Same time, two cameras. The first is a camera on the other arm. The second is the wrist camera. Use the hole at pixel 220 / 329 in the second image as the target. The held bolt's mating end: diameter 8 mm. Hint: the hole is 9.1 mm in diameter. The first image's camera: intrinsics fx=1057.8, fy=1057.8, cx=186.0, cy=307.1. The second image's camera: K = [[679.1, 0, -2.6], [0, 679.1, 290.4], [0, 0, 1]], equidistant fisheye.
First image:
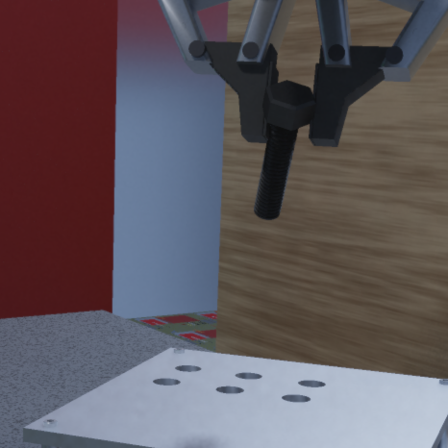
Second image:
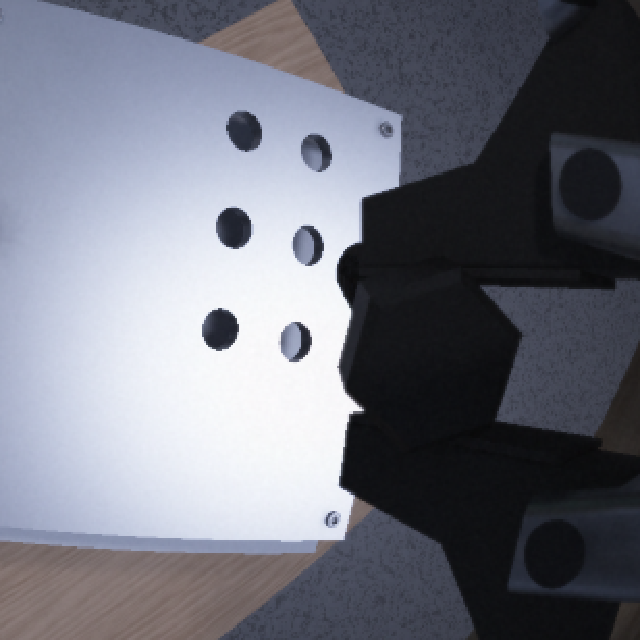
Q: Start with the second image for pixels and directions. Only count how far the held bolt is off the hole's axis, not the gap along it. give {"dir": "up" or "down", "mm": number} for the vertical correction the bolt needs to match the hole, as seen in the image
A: {"dir": "down", "mm": 10.1}

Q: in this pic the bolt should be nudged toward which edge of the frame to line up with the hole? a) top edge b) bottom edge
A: b

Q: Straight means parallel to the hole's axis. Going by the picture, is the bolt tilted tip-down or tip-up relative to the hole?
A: tip-up

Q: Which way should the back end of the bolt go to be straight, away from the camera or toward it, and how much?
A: Away from the camera, 31.7 degrees.

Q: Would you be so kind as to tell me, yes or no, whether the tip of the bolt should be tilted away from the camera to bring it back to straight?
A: No

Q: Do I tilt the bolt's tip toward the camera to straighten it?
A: Yes.

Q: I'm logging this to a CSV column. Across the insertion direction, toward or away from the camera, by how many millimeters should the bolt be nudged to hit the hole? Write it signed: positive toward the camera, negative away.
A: -10.0
